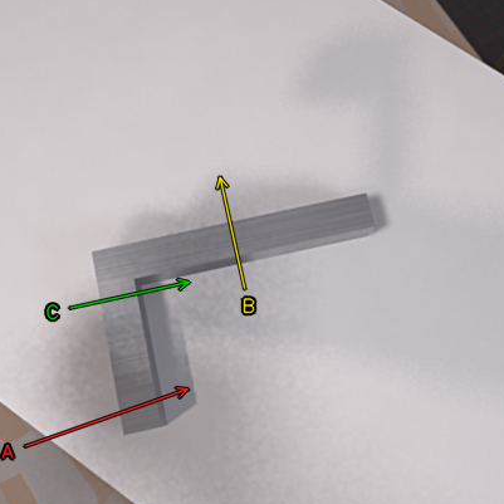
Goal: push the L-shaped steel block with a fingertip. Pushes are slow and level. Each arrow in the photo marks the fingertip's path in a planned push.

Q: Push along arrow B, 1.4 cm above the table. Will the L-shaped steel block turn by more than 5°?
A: Yes.

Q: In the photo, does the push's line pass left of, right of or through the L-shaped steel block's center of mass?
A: Right of it

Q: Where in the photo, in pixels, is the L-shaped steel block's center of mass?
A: [200, 281]

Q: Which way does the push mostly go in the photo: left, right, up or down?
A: up

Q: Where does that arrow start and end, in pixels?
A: From [244, 288] to [220, 177]
